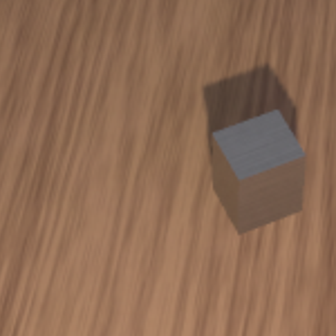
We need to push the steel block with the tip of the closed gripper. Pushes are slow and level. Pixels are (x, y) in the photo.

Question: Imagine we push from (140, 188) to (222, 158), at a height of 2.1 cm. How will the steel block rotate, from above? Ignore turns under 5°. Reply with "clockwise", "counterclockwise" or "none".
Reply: clockwise
